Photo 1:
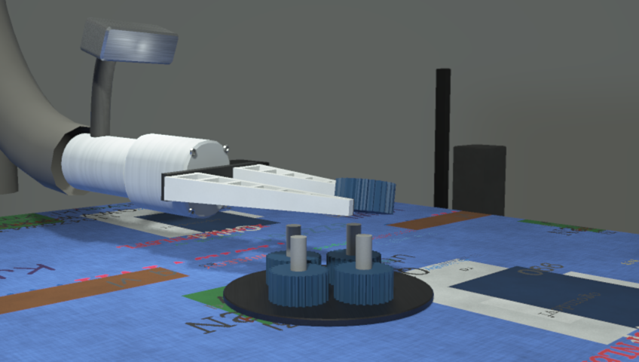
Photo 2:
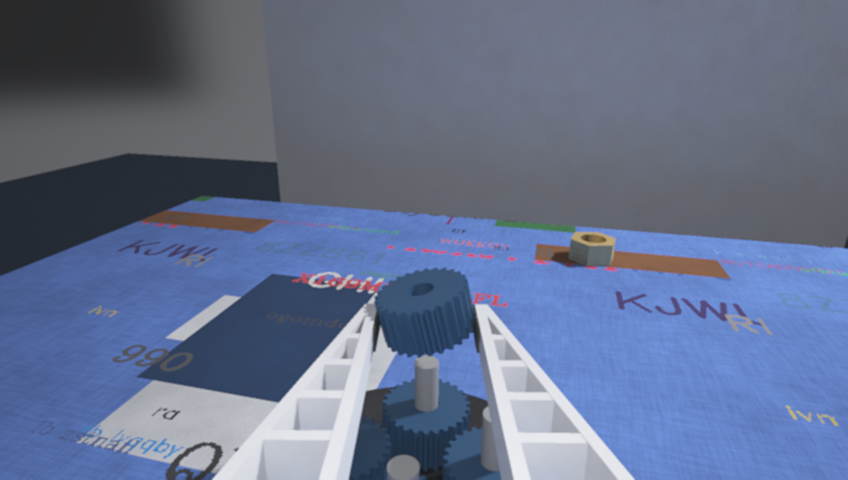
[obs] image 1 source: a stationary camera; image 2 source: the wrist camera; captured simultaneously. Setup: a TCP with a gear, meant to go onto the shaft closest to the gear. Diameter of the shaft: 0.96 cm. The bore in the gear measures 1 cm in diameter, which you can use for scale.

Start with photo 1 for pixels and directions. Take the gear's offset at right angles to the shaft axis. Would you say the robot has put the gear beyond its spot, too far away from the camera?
No

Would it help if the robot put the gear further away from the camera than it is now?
Yes

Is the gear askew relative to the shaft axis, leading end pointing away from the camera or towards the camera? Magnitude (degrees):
towards, 12°

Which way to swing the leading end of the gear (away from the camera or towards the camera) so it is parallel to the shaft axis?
away

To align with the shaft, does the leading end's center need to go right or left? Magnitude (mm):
right, 0.6 mm

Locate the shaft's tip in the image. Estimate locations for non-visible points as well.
(364, 235)

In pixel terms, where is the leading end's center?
(363, 211)

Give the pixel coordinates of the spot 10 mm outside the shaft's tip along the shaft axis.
(364, 218)

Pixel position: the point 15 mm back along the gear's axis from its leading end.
(365, 186)

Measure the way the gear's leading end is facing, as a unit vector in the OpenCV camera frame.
[-0.10, 0.99, -0.08]

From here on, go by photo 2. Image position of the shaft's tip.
(426, 362)

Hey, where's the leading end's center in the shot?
(430, 329)

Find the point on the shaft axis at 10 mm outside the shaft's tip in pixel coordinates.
(426, 339)

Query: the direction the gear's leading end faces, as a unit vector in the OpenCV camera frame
[0.21, 0.91, 0.36]

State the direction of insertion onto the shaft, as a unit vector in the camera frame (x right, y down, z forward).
[-0.01, 0.94, 0.34]

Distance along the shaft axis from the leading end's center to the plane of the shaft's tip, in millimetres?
14.4 mm

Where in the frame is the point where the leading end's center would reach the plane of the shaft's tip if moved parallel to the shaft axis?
(430, 362)

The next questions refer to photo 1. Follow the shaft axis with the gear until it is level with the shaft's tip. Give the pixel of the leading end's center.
(362, 235)

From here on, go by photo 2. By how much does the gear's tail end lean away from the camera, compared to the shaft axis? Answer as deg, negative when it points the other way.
-1

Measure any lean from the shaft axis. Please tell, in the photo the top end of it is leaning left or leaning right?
left

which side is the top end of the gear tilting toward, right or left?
left
